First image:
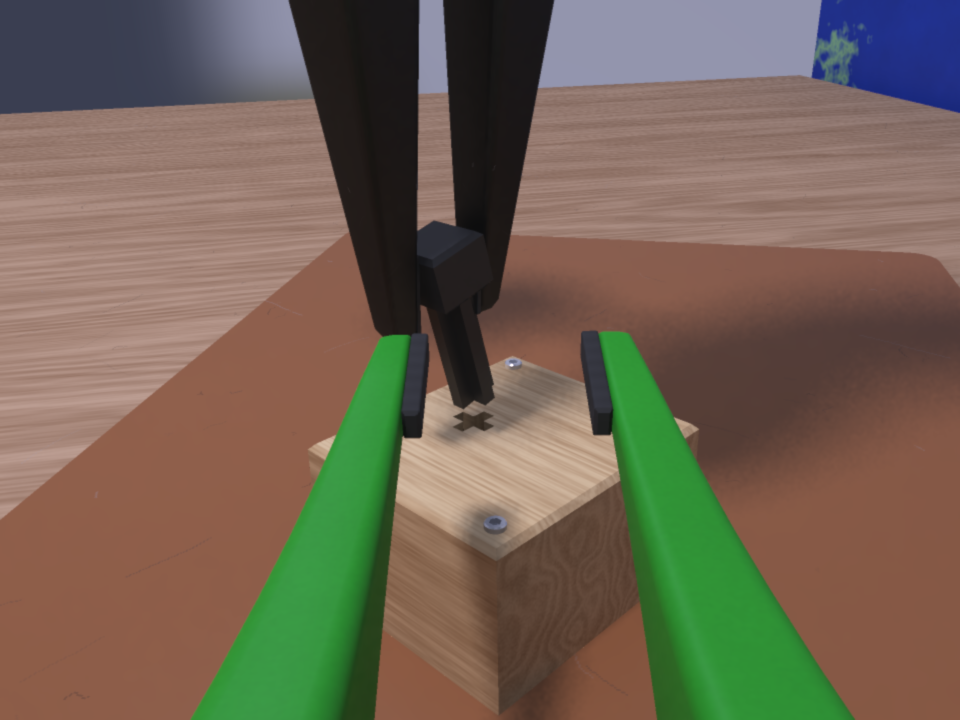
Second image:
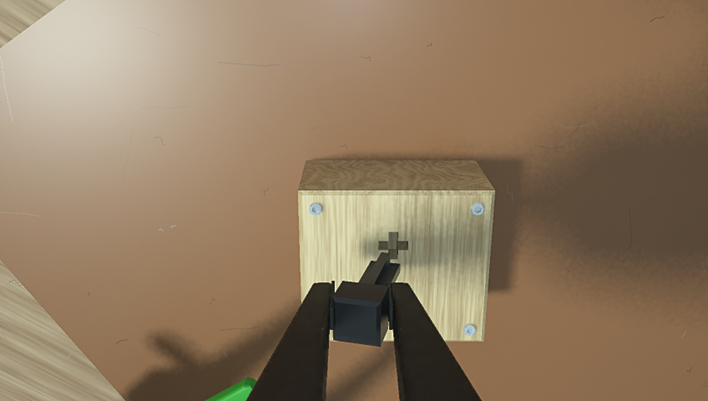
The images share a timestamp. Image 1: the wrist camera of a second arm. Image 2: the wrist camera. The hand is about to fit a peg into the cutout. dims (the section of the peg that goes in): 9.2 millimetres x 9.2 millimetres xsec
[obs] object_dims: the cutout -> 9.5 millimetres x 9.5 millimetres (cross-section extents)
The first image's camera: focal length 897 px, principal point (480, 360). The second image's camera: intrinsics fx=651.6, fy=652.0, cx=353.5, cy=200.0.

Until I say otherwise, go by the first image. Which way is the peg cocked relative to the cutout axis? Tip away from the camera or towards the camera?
Away
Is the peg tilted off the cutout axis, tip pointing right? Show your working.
Tip at (474, 394)
30 mm back along its center line: (440, 269)
If it were straight, that would be at (470, 254)
The difference has a component of 29.6 px left
At about 5.31 px/mm, that's 29.6 / 5.31 = 5.6 mm
Its tail end leans asin(5.6 / 30) = 11° that way, so its tip points right
Answer: Yes
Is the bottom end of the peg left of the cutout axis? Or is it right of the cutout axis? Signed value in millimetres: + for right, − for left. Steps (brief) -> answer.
Tip at (474, 394), cutout at (473, 421)
Gap along the axis ≈ 8.5 mm
Pushed straight in, it lands at (474, 431)
Its miss has a component of 1.3 px right
Scale that way ≈ 4.74 px/mm
Offset = 1.3 / 4.74 = 0.3 mm
Answer: 0.3
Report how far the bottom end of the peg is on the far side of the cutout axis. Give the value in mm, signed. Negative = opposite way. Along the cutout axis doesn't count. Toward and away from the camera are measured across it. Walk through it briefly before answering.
The first image: tip at (474, 394), cutout at (473, 421)
The second image: tip at (385, 266), cutout at (393, 245)
Let g be the gap along the axis, d the offset away from the first image's camera, and s the offset to the right in the first image
s ≈ 0.3 mm
In the first image it looks 5.4 mm out along the axis: 0.88 g + 0.48 d = 5.4
In the second image it looks -3.3 mm across the axis (right is positive): 0.8 d + 0.6 s = -3.3
Solving: g = 8.5 mm, d = -4.4 mm
Answer: -4.4
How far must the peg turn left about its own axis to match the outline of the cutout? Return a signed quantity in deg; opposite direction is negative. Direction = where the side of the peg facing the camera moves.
0
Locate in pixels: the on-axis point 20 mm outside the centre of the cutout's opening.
(471, 334)
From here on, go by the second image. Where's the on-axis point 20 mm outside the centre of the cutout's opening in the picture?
(397, 272)
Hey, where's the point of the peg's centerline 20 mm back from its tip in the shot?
(370, 295)
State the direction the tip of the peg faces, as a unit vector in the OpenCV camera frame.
[0.26, -0.31, 0.91]
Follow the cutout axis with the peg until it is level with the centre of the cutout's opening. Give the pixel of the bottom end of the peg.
(384, 255)
